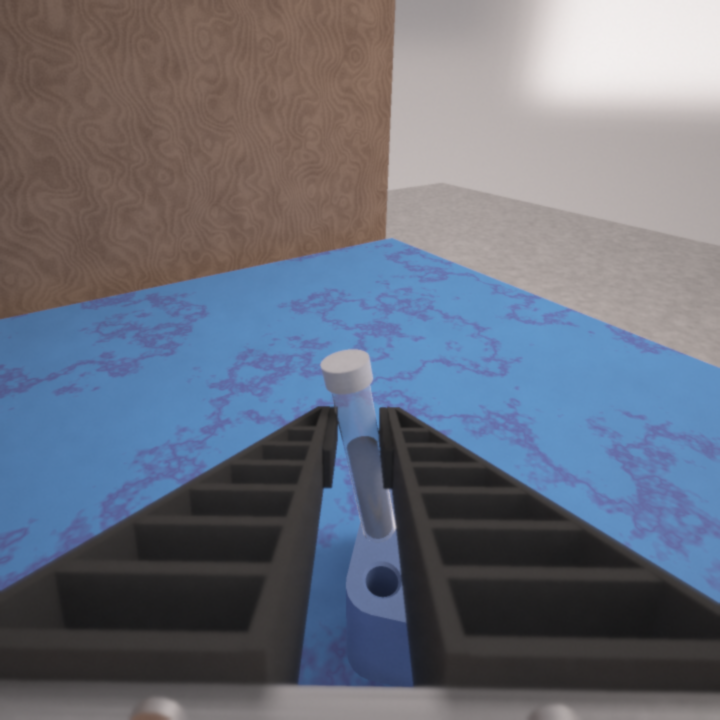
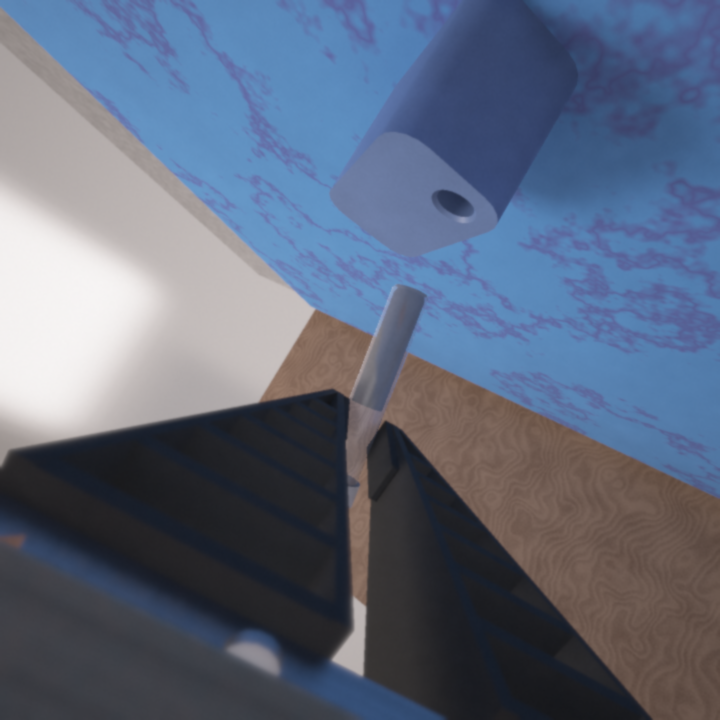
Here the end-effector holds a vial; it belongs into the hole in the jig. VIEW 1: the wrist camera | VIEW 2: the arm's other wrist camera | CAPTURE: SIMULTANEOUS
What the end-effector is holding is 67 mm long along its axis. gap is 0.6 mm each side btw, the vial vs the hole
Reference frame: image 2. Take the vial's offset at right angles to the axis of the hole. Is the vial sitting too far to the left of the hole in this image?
No

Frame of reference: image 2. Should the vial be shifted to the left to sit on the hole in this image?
Yes

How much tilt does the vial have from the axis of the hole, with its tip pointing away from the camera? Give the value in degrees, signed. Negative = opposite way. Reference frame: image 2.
-6.5
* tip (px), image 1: [379, 530]
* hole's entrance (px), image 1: [382, 579]
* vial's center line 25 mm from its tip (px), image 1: [368, 475]
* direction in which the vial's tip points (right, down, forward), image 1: [0.17, 0.88, 0.45]
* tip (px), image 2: [411, 290]
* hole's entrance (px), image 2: [453, 207]
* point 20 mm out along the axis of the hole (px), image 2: [421, 261]
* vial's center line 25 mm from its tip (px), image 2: [381, 368]
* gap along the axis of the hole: 29 mm
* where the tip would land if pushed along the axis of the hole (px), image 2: [458, 210]
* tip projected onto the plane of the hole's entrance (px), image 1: [376, 579]

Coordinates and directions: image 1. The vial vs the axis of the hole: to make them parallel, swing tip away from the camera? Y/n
yes

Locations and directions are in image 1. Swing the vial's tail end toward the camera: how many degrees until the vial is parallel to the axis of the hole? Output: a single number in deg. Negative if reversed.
4.2
